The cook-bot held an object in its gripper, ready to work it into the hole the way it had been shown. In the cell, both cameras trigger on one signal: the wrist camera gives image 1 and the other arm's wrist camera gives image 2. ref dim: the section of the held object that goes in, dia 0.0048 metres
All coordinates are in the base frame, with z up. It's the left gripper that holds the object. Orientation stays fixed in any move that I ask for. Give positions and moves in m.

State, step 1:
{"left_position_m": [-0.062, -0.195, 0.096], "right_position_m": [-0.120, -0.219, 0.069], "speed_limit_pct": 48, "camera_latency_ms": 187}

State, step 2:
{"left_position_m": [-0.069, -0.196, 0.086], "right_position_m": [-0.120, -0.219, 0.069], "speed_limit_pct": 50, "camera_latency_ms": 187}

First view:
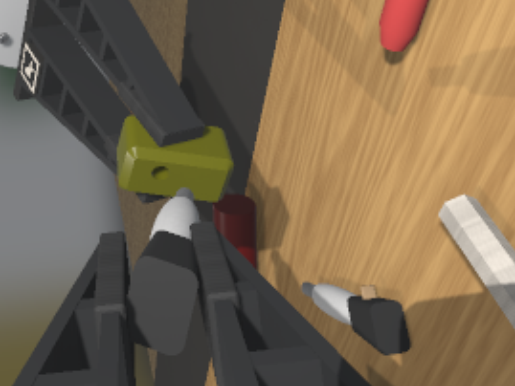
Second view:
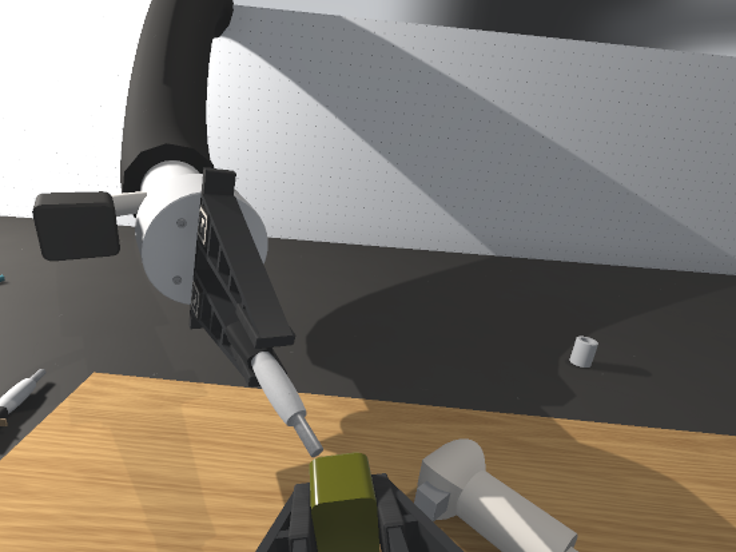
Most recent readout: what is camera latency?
187 ms
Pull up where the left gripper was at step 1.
[-0.062, -0.195, 0.096]
